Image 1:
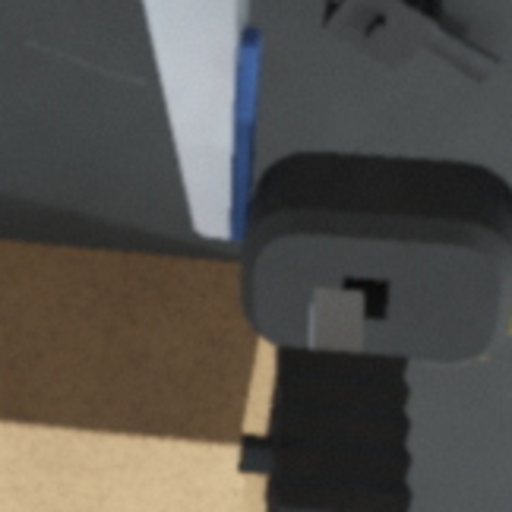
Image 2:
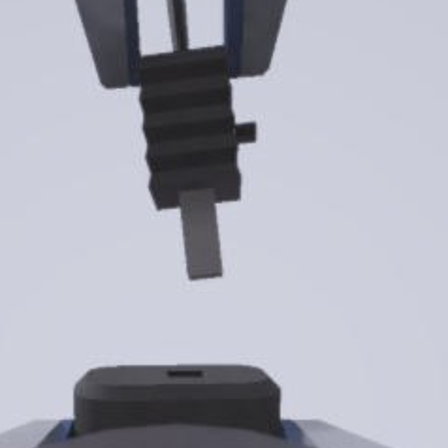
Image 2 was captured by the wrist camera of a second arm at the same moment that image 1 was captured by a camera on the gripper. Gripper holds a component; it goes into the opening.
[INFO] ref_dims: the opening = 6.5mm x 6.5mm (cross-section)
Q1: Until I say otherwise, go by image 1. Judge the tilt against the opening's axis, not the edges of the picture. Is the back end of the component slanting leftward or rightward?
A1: It slants rightward.

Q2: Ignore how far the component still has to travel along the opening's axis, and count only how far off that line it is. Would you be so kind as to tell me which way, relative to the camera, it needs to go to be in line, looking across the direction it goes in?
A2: Away from the camera

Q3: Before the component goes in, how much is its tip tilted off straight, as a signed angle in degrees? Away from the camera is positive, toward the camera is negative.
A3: -12.6°

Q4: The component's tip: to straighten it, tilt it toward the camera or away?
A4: Away, by 12.6°.

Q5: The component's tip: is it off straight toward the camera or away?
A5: Toward, by 12.6°.

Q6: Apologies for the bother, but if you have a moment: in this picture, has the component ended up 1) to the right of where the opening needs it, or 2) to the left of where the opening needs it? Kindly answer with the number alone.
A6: 2
